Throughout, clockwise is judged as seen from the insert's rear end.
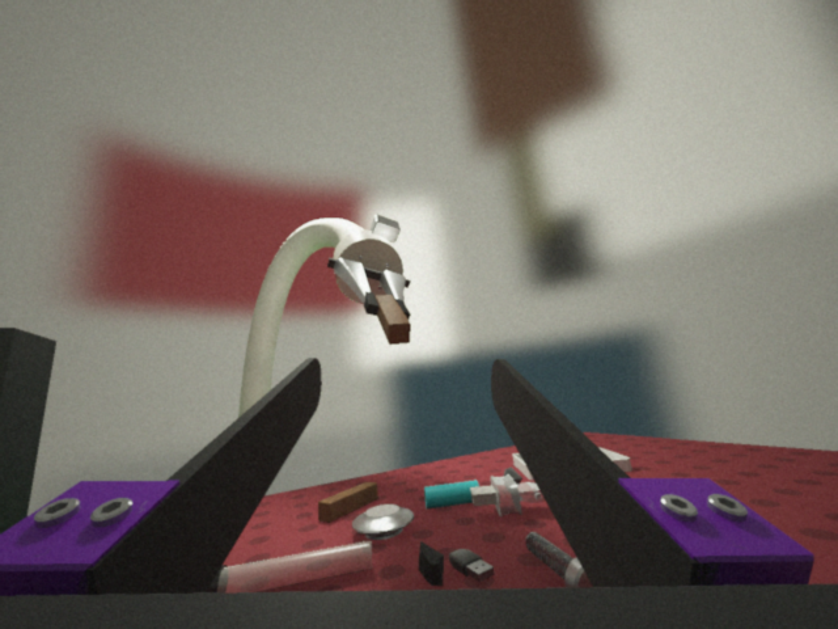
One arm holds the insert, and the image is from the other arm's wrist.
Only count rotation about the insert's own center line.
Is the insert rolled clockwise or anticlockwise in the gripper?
Clockwise
